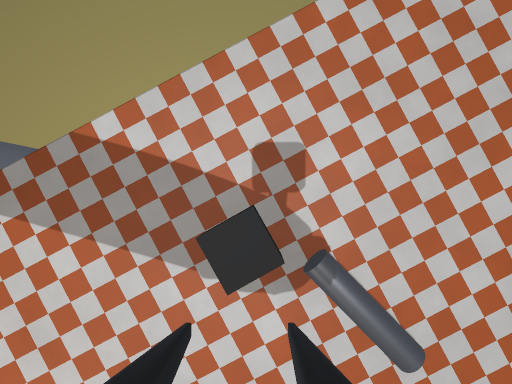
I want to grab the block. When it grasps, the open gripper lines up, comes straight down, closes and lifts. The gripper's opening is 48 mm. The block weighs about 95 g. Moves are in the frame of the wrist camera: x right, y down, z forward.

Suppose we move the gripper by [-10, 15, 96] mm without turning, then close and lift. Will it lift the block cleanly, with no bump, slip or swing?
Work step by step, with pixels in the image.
Open fingertips: [207, 288] and [262, 288]
Their height above the table: 26 mm
Way in: clear.
The fingers overlap it by 9 mm from their tips.
They meet a corner or a slope.
That's too steep for friction to hold.
Answer: No
